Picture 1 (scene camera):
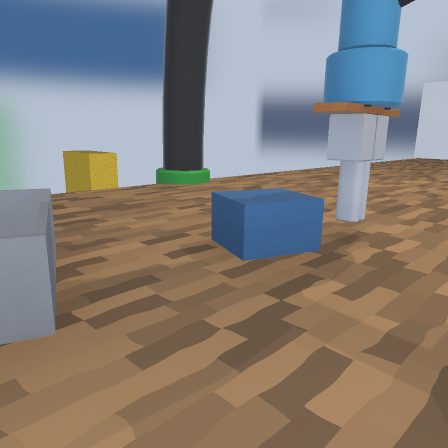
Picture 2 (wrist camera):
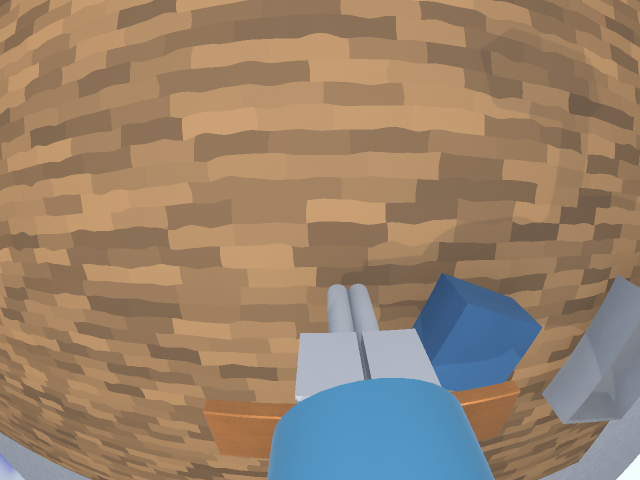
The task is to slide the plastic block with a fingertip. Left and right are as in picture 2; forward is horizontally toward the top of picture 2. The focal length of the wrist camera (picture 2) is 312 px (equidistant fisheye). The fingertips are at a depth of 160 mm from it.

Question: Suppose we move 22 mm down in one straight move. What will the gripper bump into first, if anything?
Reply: The table

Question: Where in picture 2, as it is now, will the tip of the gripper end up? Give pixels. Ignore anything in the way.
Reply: [343, 280]

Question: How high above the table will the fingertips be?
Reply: -10 mm

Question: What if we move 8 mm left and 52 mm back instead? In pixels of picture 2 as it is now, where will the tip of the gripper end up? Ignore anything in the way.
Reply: [330, 372]

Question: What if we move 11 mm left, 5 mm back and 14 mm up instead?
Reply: [327, 322]

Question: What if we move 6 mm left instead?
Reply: [335, 299]
